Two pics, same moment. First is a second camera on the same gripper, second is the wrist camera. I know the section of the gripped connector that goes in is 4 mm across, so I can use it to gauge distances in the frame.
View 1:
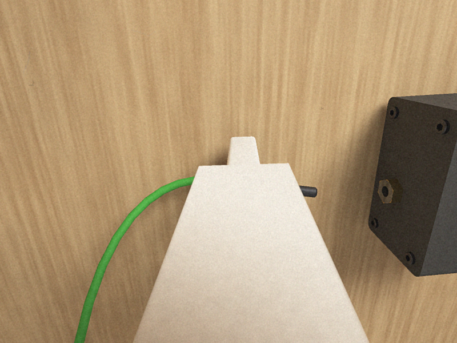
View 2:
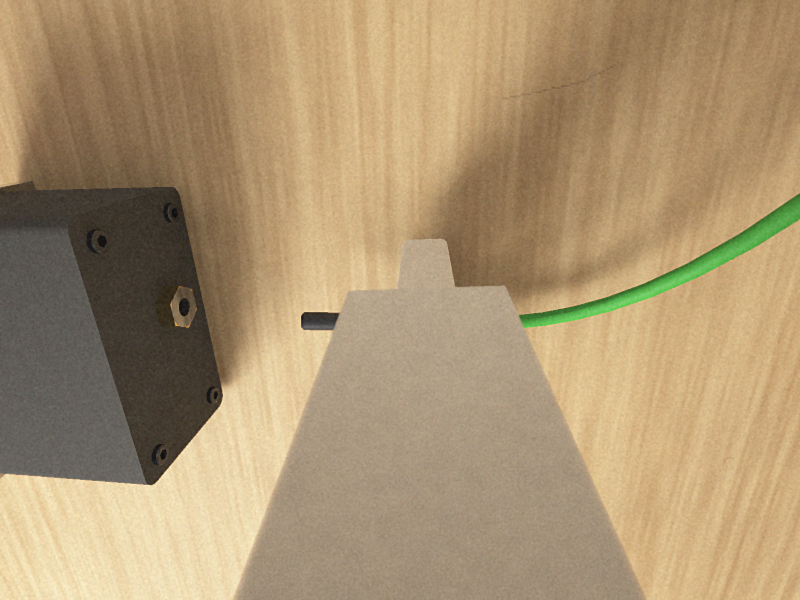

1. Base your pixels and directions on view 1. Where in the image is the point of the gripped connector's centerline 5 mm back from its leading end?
(303, 191)

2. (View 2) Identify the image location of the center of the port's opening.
(184, 307)

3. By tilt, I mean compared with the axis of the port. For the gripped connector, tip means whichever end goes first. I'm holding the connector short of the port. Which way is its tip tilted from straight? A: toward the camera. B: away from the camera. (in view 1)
A

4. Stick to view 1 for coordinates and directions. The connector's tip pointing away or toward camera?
toward

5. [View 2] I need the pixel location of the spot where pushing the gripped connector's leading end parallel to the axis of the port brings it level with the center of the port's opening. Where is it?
(183, 318)

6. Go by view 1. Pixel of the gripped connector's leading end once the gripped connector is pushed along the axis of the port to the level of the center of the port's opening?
(388, 187)

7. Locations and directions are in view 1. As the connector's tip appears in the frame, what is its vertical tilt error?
Tip tilted down

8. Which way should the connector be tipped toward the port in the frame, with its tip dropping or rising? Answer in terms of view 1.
rising

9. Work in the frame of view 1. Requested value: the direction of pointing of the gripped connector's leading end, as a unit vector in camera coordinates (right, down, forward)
[0.99, 0.11, -0.13]

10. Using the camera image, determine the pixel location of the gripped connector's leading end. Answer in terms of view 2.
(301, 321)

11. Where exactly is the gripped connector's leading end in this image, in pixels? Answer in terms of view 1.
(316, 192)

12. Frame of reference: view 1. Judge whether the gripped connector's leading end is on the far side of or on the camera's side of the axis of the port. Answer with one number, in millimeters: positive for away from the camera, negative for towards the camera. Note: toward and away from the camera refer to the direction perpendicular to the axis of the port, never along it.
-2.1

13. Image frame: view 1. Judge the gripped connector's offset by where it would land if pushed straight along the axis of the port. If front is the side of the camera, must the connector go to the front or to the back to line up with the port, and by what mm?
To the back, 2.1 mm.

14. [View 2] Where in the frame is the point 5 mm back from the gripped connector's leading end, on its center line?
(324, 321)

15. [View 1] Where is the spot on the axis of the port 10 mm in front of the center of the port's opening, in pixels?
(360, 193)

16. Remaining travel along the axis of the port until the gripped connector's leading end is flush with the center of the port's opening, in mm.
28.0 mm

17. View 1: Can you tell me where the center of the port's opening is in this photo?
(385, 191)

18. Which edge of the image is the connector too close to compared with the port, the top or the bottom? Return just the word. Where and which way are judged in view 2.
bottom
